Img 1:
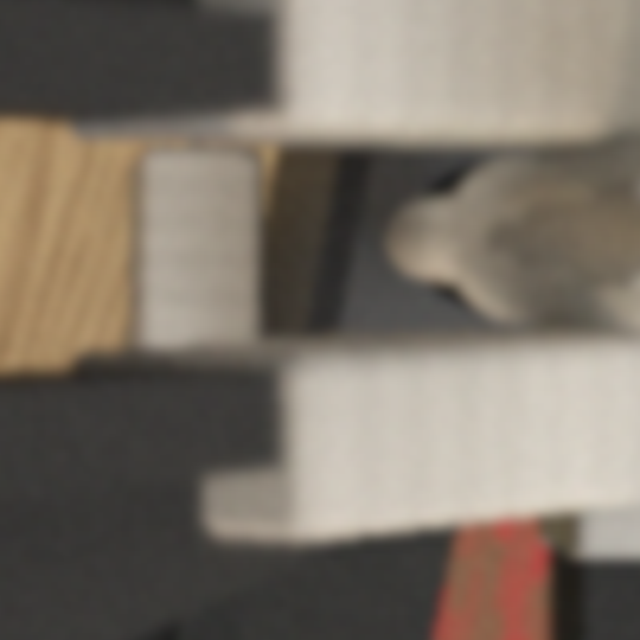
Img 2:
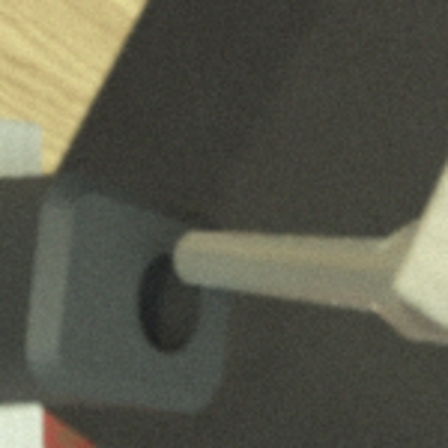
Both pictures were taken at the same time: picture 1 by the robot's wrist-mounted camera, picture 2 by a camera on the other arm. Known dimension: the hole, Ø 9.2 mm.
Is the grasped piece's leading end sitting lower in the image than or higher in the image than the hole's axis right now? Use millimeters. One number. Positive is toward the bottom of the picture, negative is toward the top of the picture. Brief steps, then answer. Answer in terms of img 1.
Tip at (425, 239), hole at (487, 236)
Gap along the axis ≈ 2.8 mm
Pushed straight in, it lands at (418, 241)
Its miss has a component of 6.8 px toward the bottom of the picture
Scale that way ≈ 16.18 px/mm
Offset = 6.8 / 16.18 = 0.4 mm
Final answer: 0.4

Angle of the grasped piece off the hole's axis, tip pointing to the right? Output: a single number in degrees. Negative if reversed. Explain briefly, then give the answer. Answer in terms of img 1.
Tip at (425, 239)
30 mm back along its center line: (565, 237)
If it were straight, that would be at (513, 212)
The difference has a component of 53.8 px to the right
At about 19.69 px/mm, that's 53.8 / 19.69 = 2.7 mm
Its back end leans asin(2.7 / 30) = 5° that way, so its tip points to the left
Final answer: -5

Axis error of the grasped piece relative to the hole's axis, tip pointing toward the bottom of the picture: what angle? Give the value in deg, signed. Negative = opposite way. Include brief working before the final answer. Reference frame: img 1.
Tip at (425, 239)
30 mm back along its center line: (565, 237)
If it were straight, that would be at (513, 212)
The difference has a component of 23.6 px toward the bottom of the picture
At about 19.38 px/mm, that's 23.6 / 19.38 = 1.2 mm
Its back end leans asin(1.2 / 30) = 2° that way, so its tip points toward the top of the picture
Final answer: -2
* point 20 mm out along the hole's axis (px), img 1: (548, 219)
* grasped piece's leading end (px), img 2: (191, 257)
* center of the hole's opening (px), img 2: (169, 303)
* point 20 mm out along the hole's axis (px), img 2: (357, 304)
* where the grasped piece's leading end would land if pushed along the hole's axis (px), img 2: (167, 257)
